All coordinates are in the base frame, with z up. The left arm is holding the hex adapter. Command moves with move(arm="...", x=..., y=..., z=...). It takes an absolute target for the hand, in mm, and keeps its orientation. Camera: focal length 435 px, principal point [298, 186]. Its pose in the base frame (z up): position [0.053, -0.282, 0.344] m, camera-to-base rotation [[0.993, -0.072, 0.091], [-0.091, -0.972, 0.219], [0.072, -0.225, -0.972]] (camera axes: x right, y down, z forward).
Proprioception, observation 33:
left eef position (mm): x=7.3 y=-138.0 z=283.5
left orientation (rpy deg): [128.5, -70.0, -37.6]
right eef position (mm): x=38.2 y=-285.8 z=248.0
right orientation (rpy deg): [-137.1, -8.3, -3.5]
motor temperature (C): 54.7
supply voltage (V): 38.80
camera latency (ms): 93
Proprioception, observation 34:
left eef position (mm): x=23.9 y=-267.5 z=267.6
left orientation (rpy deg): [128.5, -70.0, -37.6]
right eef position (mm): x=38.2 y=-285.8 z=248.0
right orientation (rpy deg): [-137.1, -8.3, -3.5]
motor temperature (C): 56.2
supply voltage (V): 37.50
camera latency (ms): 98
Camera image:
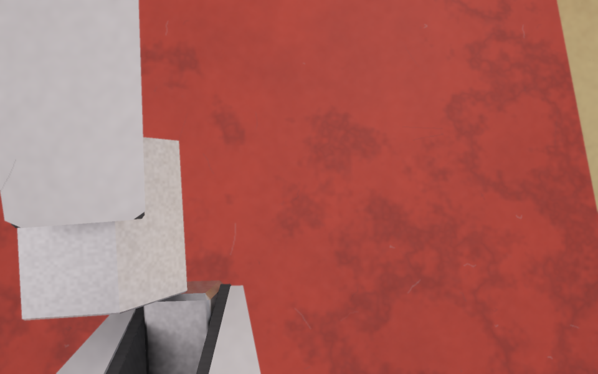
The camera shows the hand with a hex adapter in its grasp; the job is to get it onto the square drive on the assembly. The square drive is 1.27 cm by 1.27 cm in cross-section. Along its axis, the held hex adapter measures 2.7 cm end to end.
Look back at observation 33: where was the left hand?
x=7.3 y=-138.0 z=283.5
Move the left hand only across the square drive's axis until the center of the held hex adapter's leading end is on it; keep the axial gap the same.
move(arm="left", x=36.1, y=-265.8, z=258.9)
